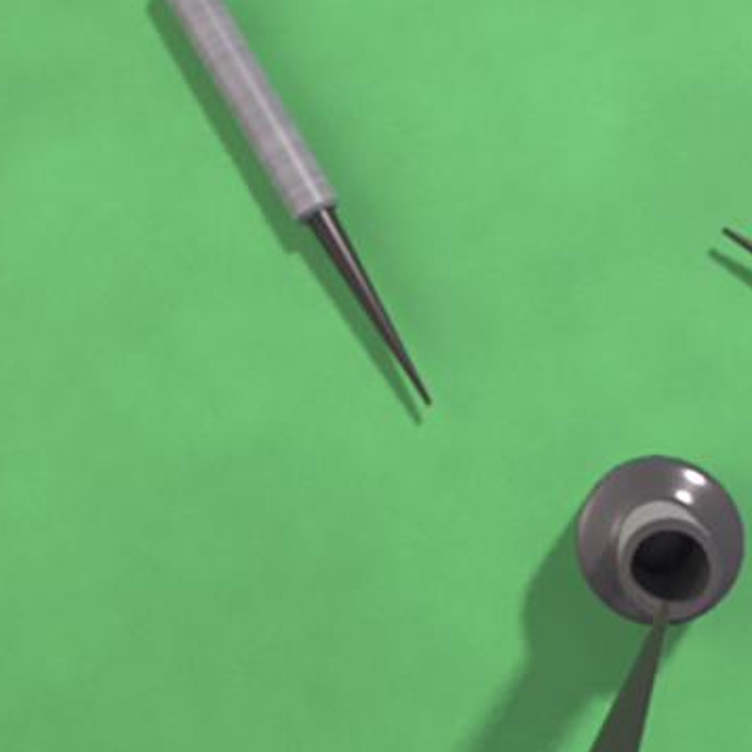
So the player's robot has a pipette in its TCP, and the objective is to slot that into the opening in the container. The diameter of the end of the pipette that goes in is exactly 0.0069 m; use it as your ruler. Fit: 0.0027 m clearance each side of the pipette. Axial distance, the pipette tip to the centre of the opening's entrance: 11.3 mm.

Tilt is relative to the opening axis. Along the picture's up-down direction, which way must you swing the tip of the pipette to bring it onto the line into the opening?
Downward
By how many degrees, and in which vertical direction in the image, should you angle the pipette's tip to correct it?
20° down
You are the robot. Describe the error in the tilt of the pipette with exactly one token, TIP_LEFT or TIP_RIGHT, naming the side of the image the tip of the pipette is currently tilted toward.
TIP_RIGHT
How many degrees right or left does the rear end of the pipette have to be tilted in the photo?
11° right.
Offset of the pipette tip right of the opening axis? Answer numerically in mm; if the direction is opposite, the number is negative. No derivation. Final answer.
-1.0
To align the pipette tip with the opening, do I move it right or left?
Right
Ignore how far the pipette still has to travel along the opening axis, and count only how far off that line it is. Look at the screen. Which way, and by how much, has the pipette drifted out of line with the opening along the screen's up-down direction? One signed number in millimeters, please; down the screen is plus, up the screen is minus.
+4.0 mm
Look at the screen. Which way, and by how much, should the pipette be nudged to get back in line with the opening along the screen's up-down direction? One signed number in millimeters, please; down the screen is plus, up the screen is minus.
-4.0 mm
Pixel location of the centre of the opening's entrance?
[670, 569]
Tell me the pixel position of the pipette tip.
[666, 606]
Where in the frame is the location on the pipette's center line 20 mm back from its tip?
[641, 678]
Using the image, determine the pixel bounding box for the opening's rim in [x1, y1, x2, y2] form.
[629, 529, 710, 610]
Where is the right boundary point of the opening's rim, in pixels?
[710, 570]
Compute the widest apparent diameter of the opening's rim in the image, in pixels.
82
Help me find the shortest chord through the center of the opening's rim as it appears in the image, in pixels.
80
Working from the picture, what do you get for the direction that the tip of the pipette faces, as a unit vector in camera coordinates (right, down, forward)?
[0.29, -0.29, 0.91]
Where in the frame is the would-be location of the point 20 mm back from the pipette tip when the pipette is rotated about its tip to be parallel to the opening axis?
[672, 627]
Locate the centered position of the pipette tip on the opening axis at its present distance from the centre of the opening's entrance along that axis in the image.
[673, 577]
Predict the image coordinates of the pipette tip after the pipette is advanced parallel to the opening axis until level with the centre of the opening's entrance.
[663, 596]
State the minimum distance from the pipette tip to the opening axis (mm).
4.2
